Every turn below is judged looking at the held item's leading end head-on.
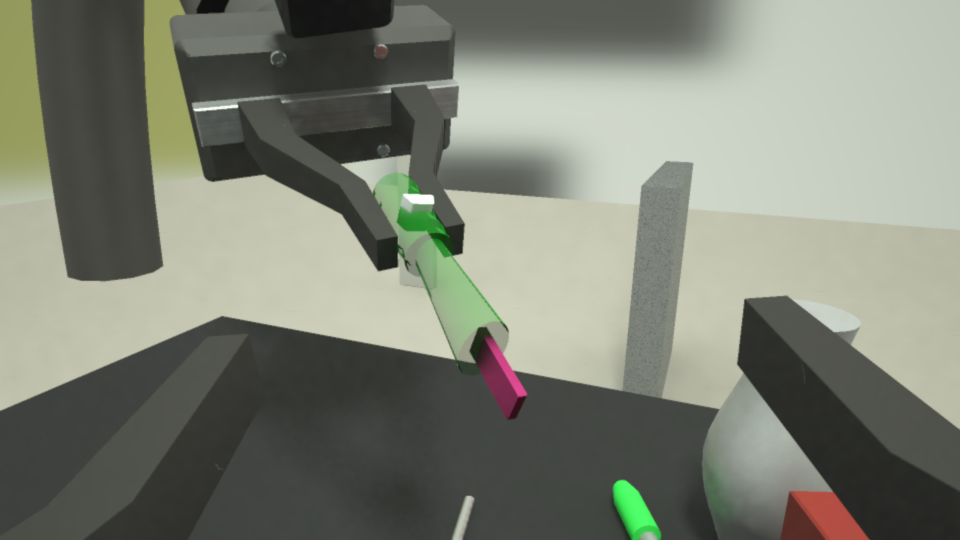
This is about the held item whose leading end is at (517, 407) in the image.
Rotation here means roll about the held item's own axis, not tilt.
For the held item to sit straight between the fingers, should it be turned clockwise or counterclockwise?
Counterclockwise
